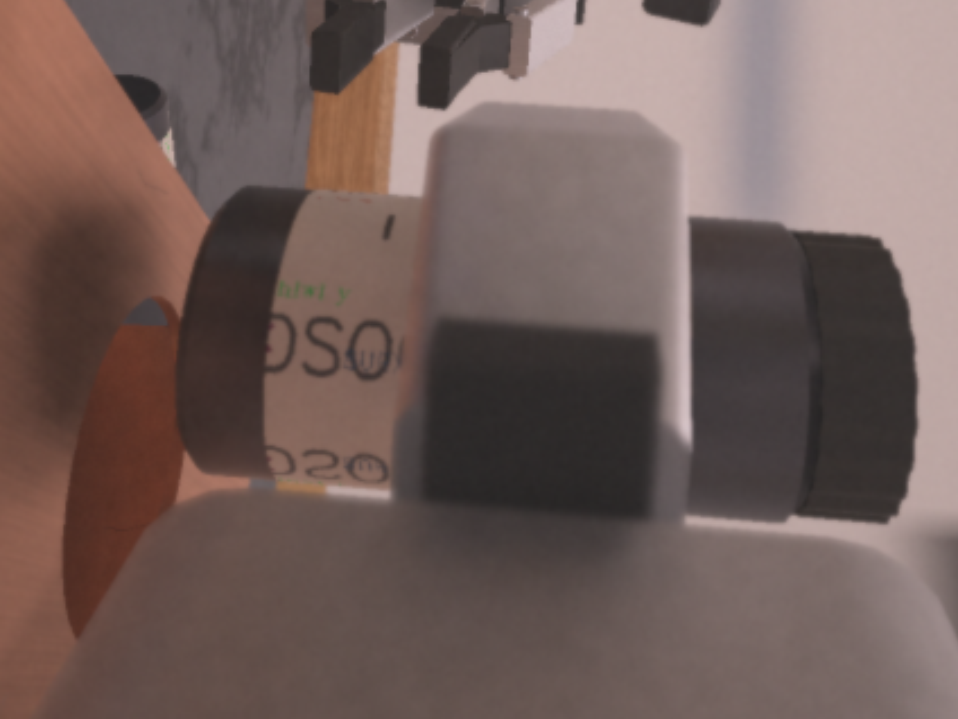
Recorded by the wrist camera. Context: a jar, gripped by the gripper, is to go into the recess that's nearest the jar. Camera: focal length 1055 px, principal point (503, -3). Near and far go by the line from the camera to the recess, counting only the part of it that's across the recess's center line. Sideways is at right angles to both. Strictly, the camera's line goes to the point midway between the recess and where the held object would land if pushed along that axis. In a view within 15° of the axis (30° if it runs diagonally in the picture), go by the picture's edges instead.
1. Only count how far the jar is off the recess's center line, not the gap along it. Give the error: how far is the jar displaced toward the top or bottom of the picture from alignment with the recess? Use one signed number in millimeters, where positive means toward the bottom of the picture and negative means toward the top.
-19.5 mm
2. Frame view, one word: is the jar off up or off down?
up
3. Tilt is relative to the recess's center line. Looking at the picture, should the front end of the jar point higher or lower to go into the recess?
lower
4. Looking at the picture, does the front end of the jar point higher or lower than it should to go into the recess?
higher
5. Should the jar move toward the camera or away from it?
toward
